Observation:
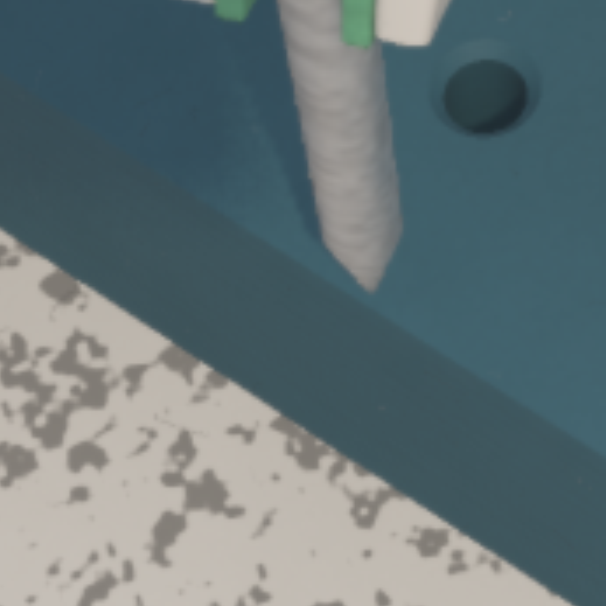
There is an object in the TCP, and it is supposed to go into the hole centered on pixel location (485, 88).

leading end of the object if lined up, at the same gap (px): (484, 77)
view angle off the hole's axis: 33°
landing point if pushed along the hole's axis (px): (372, 296)
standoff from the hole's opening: 1.4 mm
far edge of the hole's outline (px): (480, 51)
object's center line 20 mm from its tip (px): (348, 141)
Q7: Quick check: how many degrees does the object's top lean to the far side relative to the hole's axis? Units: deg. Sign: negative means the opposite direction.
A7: 0
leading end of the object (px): (371, 287)
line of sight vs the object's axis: 29°
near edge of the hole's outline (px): (489, 124)
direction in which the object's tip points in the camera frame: [0.09, 0.29, 0.95]
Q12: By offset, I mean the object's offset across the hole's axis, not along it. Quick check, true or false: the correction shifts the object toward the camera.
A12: False
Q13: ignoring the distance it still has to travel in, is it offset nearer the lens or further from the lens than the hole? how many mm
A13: nearer the lens, 16.9 mm
